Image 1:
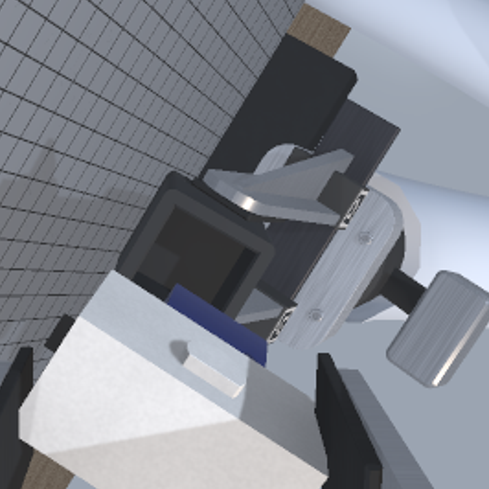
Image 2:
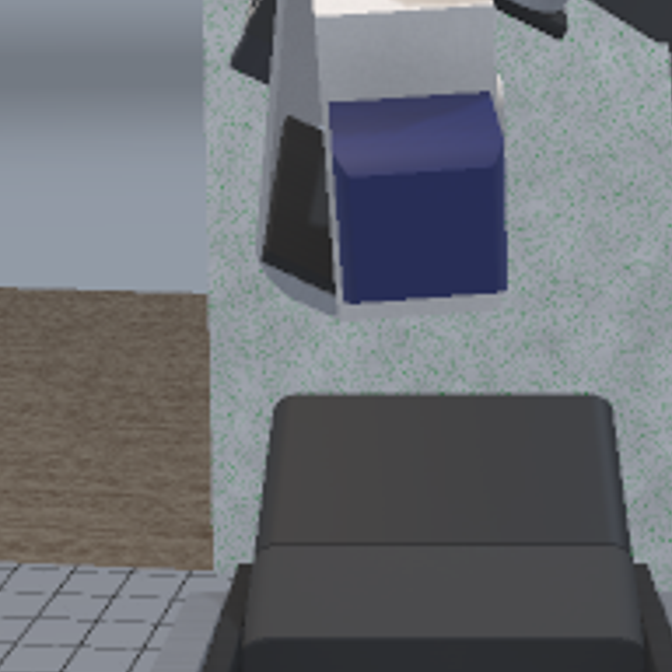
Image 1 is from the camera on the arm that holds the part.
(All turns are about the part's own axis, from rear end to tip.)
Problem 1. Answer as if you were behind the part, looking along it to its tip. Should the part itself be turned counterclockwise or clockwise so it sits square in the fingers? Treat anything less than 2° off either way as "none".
counterclockwise

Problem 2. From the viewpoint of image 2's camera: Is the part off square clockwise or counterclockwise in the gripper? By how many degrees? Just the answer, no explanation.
31° counterclockwise
